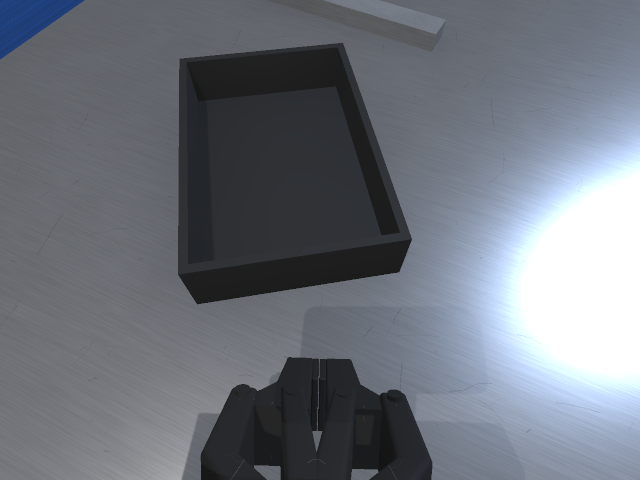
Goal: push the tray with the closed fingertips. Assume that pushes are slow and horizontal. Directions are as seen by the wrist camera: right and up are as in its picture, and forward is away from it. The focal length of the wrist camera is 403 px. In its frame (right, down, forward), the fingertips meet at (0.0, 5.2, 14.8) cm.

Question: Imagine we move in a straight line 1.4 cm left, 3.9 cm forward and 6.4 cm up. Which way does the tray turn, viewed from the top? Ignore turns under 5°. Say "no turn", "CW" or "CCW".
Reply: no turn
